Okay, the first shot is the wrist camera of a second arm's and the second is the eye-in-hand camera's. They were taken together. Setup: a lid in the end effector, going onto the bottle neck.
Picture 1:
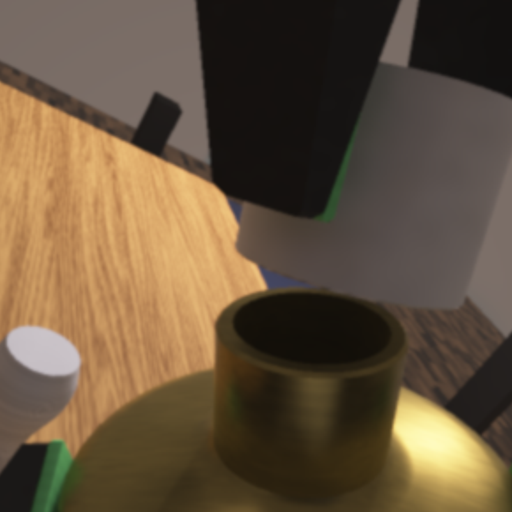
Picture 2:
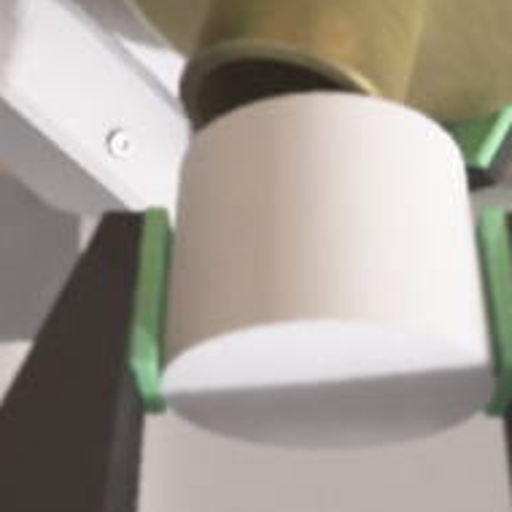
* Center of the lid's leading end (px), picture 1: (346, 273)
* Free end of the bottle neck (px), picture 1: (311, 324)
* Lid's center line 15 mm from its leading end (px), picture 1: (380, 149)
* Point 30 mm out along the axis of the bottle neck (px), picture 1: (338, 57)
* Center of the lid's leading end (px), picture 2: (319, 178)
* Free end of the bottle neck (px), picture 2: (283, 120)
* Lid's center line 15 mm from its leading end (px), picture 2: (324, 317)
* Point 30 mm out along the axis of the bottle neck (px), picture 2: (194, 392)
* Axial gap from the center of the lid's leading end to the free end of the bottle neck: 5.6 mm
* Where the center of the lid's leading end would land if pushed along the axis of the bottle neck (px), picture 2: (331, 135)
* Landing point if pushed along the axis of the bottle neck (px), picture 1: (341, 313)

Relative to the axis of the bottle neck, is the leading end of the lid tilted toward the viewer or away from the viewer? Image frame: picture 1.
Toward

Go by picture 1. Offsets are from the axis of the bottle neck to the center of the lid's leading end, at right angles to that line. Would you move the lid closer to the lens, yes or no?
Yes

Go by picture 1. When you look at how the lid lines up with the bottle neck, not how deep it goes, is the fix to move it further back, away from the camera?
No

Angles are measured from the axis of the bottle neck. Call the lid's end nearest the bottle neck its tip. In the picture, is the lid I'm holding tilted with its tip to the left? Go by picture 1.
Yes

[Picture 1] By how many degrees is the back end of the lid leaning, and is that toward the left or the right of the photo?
8°, toward the right.

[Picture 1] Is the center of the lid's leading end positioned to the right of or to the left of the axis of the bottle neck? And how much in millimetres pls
3.6 mm right
